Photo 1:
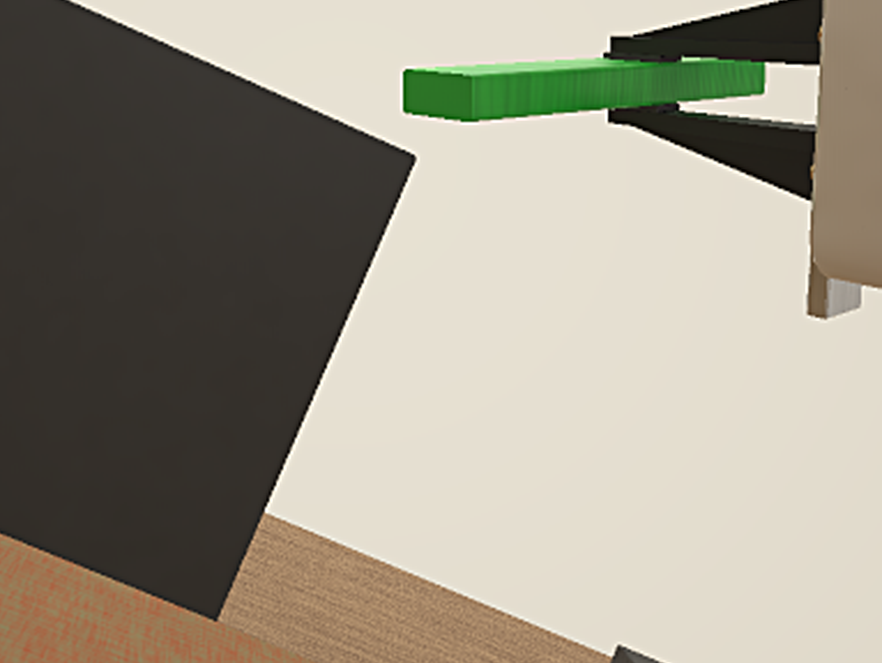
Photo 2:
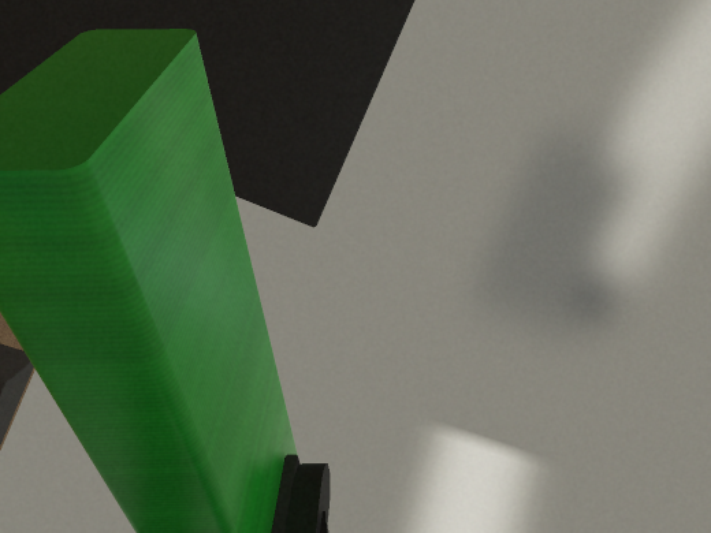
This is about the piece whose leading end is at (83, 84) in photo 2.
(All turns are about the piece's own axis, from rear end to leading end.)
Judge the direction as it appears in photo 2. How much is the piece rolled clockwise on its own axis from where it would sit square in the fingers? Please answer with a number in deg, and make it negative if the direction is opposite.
0

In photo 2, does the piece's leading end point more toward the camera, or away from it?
Toward

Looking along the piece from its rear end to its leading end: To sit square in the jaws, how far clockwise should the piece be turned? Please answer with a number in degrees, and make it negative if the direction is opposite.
0

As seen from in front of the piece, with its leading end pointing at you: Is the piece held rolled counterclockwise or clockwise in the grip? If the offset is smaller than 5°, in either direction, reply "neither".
neither
